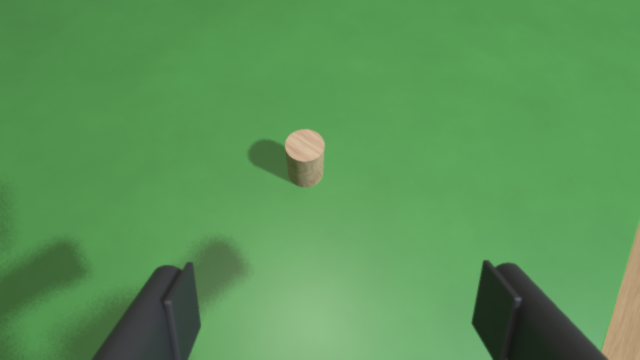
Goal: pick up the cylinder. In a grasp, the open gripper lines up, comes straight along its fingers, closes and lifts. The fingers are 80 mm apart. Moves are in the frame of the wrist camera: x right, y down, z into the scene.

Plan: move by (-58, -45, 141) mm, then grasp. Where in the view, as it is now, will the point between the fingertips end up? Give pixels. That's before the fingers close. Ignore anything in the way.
(243, 162)

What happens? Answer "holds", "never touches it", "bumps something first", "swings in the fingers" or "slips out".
bumps something first

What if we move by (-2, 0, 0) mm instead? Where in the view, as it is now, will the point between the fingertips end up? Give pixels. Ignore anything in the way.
(330, 293)

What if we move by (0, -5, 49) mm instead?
(333, 244)

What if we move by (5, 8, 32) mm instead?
(348, 286)

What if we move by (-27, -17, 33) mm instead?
(263, 221)
